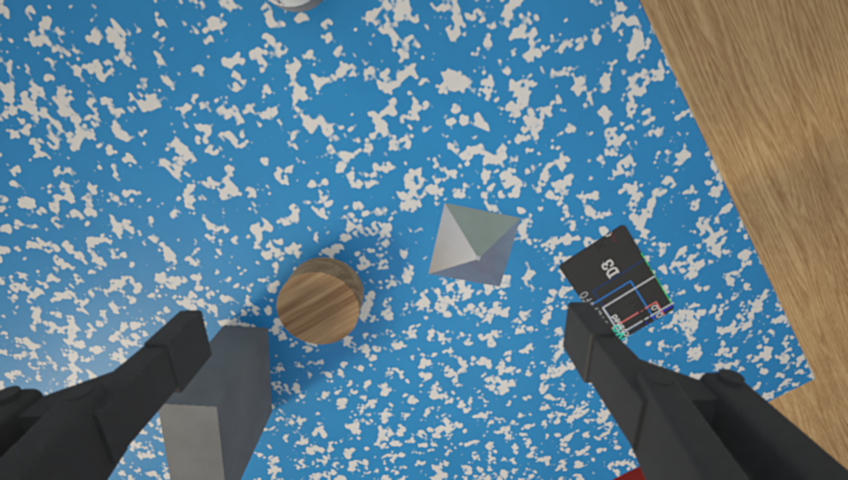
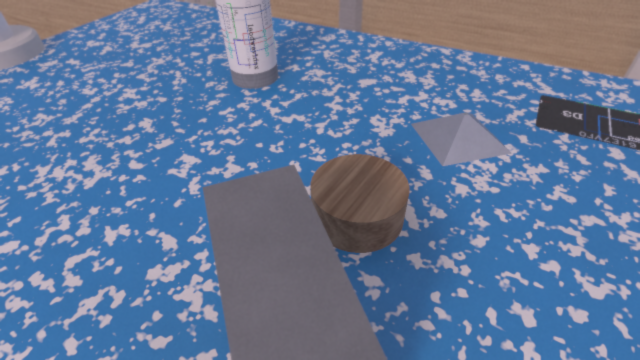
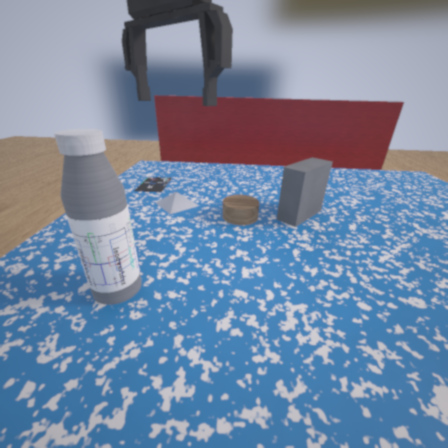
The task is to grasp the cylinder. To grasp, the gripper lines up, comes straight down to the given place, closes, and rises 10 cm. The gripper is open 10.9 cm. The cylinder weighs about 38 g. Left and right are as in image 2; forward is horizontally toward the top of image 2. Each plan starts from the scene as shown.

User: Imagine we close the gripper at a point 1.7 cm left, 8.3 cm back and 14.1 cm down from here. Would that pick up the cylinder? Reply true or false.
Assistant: true

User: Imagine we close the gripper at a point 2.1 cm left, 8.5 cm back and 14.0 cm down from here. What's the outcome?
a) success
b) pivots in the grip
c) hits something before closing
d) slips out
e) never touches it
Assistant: a

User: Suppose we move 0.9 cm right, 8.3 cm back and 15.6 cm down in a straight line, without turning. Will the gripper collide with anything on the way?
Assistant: Yes.

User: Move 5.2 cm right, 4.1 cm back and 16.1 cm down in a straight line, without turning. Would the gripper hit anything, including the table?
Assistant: Yes

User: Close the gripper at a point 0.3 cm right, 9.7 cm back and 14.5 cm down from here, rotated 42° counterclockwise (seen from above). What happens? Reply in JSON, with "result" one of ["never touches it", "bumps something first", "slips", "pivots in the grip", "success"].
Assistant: {"result": "slips"}

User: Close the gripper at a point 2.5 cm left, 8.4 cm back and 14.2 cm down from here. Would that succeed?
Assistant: Yes

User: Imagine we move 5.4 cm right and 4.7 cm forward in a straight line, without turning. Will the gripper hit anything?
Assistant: No

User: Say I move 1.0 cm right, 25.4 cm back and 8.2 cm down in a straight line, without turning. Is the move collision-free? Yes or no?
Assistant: Yes

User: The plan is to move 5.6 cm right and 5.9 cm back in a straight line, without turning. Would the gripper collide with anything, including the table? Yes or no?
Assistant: No
